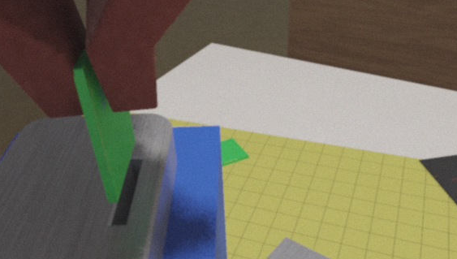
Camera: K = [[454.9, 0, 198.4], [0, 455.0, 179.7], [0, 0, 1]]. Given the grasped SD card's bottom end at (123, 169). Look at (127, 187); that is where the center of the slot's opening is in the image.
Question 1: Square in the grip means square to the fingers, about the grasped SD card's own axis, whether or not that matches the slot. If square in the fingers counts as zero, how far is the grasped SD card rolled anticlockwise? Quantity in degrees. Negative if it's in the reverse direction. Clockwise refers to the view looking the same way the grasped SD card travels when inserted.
-6
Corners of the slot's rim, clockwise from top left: (129, 157), (142, 157), (125, 223), (110, 223)
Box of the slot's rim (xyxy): [110, 157, 142, 223]
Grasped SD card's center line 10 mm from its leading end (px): (115, 135)
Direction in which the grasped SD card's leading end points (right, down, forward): [0.08, 0.77, 0.63]
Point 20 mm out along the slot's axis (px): (112, 118)
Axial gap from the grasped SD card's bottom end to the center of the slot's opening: 6.0 mm
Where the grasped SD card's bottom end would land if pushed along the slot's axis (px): (127, 188)
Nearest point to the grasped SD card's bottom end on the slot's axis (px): (123, 168)
